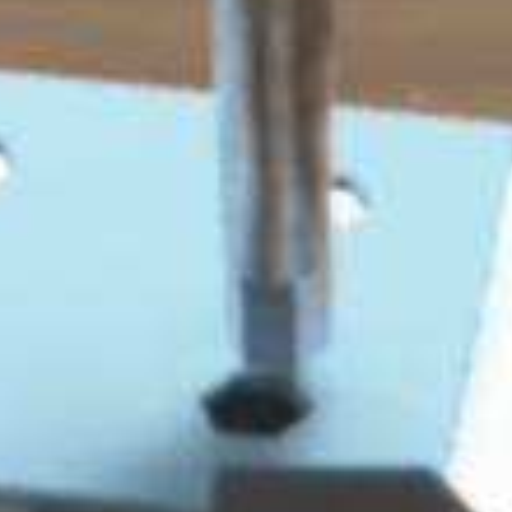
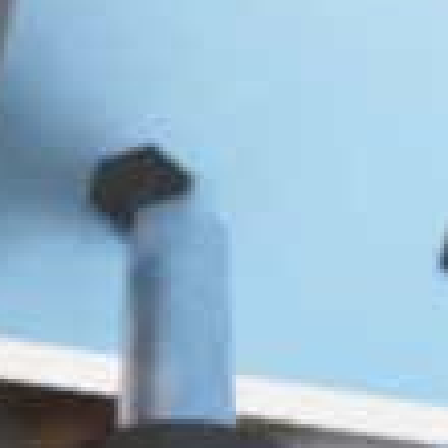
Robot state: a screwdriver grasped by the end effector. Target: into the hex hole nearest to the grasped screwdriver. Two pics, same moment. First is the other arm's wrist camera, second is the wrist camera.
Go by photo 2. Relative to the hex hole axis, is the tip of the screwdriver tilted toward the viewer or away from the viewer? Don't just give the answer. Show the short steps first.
Tip at [176, 238]
30 mm back along its center line: [177, 433]
If it were straight, that would be at [223, 443]
The difference has a component of 17.5 px toward the viewer
At about 11.0 px/mm, that's 17.5 / 11.0 = 1.6 mm
Its rear end leans asin(1.6 / 30) = 3° that way, so its tip points away from the viewer
Final answer: Away
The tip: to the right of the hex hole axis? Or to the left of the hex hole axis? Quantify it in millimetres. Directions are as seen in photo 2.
2.3 mm right
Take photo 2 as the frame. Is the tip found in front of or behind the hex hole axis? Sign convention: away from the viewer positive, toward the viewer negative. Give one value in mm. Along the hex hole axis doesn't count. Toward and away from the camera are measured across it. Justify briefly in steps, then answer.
Photo 2: tip at [176, 238], hex hole at [138, 193]
Photo 1: tip at [278, 341], hex hole at [254, 403]
Let g be the gap along the axis, d the offset away from photo 2's camera, and s the offset to the right in photo 2
s ≈ 2.3 mm
In photo 2 it looks 4.3 mm out along the axis: 0.5 g + 0.86 d - 0.01 s = 4.3
In photo 1 it looks 5.0 mm out along the axis: 0.81 g + 0.15 d + 0.57 s = 5.0
Solving: g = 4.1 mm, d = 2.7 mm
Final answer: 2.7
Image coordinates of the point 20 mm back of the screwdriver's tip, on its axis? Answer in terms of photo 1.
[275, 143]
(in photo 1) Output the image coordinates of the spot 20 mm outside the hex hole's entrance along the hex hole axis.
[256, 192]
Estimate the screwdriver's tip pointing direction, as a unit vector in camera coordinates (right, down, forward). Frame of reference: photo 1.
[0.00, 0.65, 0.76]
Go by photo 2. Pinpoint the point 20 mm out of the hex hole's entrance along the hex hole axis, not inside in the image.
[165, 320]
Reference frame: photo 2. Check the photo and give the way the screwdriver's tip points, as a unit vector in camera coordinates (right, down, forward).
[0.00, -0.51, 0.86]
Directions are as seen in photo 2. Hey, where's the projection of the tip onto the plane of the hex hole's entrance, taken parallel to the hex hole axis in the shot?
[171, 213]
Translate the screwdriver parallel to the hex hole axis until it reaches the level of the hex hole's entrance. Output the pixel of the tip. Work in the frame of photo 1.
[278, 382]
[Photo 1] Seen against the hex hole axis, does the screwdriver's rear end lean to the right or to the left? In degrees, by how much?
1° left
